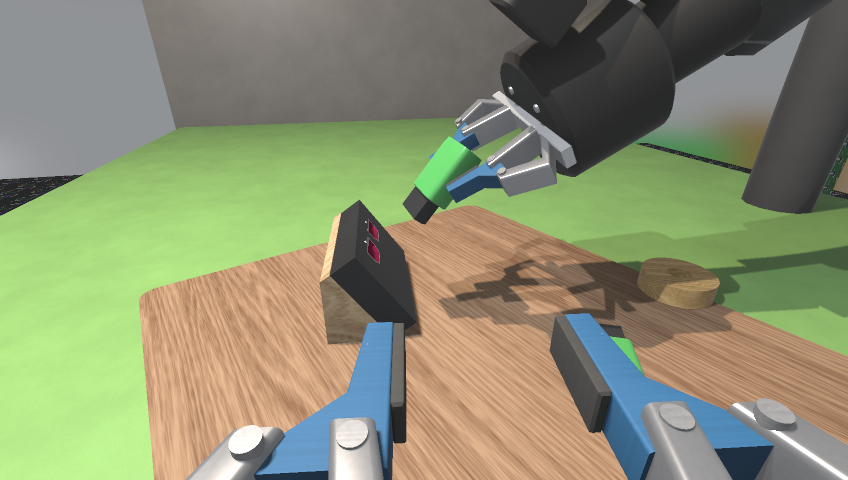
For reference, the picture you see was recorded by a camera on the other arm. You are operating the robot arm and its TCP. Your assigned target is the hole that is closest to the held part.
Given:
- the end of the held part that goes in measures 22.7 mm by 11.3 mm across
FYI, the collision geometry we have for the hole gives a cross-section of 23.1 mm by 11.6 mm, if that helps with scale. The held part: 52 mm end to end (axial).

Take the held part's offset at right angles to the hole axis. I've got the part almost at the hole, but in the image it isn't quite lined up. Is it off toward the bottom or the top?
top
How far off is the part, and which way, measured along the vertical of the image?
3.5 mm toward the top
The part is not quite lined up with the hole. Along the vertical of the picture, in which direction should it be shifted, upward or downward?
Downward
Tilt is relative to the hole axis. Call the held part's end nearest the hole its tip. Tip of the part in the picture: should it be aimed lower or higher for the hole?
higher
